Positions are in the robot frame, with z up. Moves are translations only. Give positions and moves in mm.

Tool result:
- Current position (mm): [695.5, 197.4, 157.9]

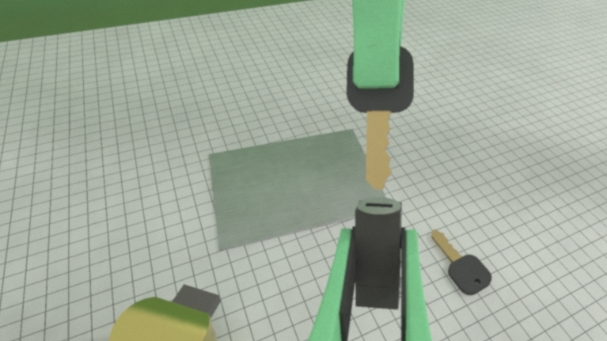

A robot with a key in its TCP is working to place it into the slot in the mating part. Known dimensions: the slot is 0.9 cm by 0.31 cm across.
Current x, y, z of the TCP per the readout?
[695.5, 197.4, 157.9]

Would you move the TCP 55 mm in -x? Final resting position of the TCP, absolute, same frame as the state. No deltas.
[640.5, 197.4, 157.9]
